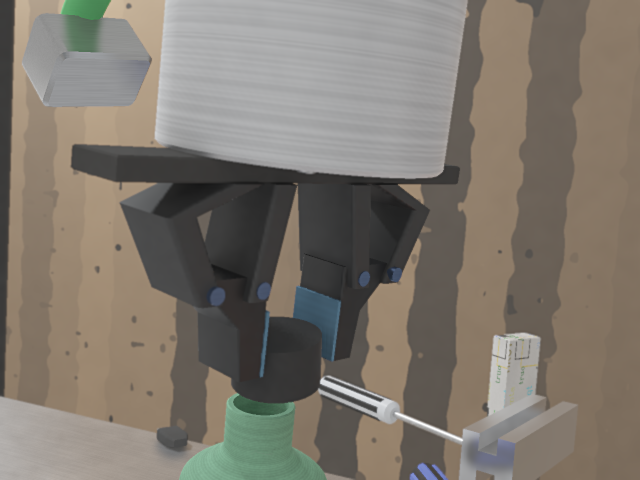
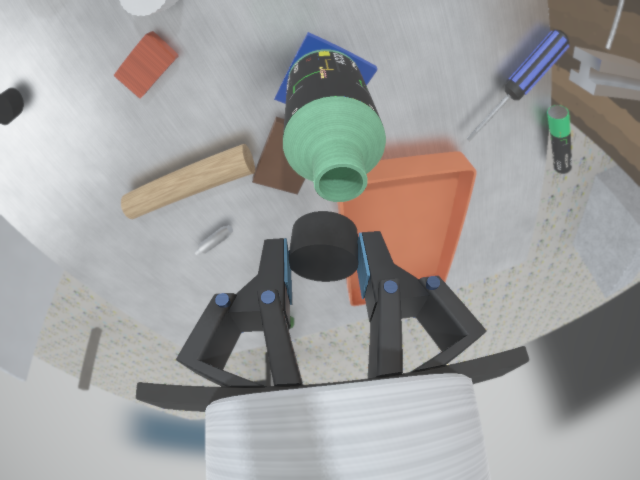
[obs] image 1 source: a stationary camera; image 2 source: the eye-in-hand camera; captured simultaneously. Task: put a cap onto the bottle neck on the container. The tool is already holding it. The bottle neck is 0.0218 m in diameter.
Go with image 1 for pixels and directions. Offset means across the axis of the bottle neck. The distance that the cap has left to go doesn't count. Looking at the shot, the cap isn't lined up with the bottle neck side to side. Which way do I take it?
Left
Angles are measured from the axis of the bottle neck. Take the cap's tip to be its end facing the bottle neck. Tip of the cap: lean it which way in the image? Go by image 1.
Left
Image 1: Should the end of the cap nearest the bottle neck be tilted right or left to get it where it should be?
left
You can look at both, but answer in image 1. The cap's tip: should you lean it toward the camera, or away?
toward
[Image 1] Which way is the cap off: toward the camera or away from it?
Toward the camera, 15 mm.
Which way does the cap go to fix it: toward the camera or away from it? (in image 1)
Away from the camera, 15 mm.
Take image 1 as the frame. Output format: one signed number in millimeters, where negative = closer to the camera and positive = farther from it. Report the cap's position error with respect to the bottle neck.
-15
